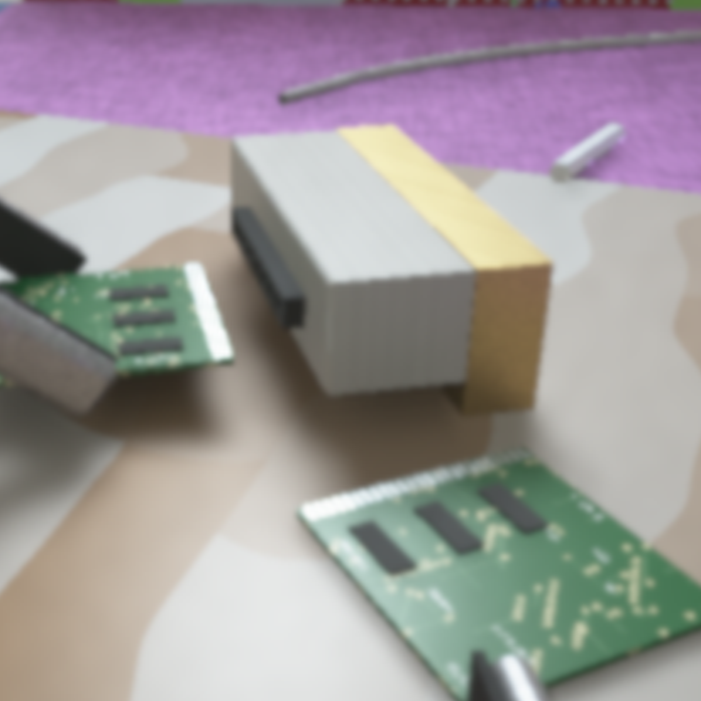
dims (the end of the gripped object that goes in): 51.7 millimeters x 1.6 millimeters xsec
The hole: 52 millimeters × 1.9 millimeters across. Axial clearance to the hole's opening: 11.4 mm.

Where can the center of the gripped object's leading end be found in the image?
[215, 310]

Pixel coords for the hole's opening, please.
[254, 263]

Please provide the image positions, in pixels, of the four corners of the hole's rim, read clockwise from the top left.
[233, 221], [280, 304], [279, 312], [233, 228]

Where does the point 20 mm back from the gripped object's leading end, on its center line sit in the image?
[130, 317]

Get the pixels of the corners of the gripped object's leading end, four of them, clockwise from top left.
[200, 264], [233, 357], [233, 363], [200, 270]

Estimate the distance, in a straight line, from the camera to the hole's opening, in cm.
26.9 cm

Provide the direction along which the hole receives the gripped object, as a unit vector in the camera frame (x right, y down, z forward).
[0.98, -0.08, 0.16]

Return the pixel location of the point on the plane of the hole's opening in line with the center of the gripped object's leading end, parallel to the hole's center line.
[263, 305]

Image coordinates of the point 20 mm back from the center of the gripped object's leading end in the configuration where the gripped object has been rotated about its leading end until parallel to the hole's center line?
[130, 317]

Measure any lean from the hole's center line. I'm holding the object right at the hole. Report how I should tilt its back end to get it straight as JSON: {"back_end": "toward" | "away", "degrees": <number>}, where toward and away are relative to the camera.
{"back_end": "toward", "degrees": 2}

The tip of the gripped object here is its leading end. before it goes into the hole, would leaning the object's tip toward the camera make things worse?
yes

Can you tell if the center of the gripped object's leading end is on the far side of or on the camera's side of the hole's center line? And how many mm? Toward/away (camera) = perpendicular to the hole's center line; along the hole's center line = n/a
Hard to tell from this view: probably between 18 mm to the camera's side and 1 mm to the camera's side. I'd look again from closer, or from another side.

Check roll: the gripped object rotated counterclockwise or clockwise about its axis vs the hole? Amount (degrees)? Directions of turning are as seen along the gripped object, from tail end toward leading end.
0 degrees

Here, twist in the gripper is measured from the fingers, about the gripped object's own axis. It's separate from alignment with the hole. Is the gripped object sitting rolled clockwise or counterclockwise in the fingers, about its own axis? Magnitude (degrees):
0 degrees
